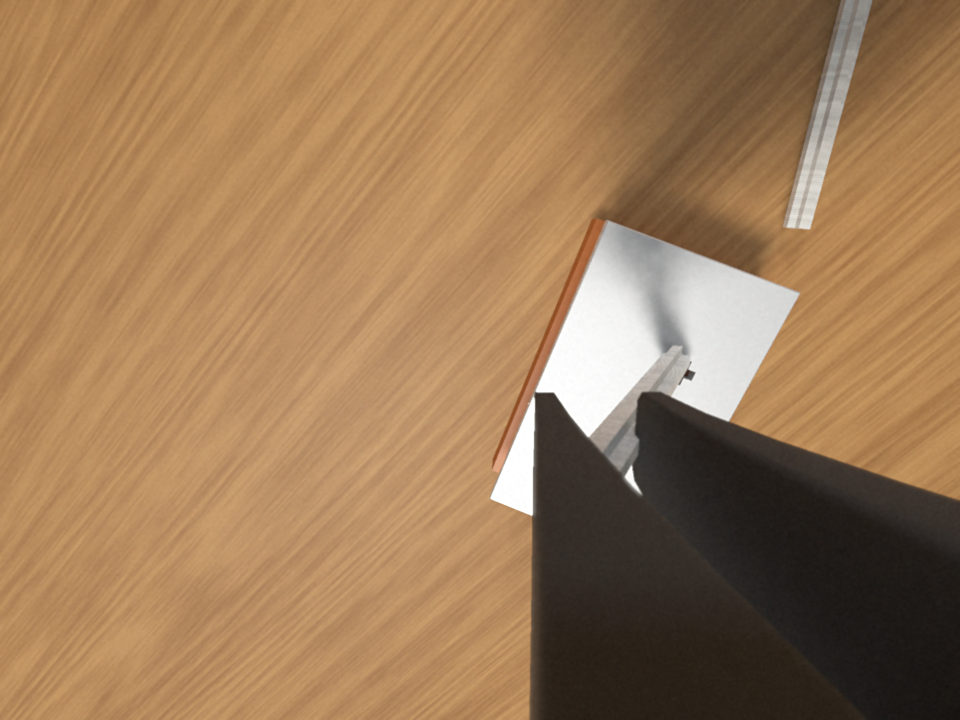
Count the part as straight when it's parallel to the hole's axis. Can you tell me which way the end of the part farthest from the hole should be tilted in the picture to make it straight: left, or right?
Right
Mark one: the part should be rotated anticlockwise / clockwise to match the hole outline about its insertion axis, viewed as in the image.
clockwise
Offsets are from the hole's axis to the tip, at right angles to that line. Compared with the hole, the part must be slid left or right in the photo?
Right
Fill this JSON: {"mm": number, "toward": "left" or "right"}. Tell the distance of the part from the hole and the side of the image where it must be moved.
{"mm": 2.0, "toward": "right"}
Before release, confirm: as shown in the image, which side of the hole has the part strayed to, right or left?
Left
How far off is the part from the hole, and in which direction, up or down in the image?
4.3 mm up
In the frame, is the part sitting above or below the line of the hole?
Above
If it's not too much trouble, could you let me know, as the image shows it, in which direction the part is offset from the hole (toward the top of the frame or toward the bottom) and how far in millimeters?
Toward the top of the frame, 4.3 mm
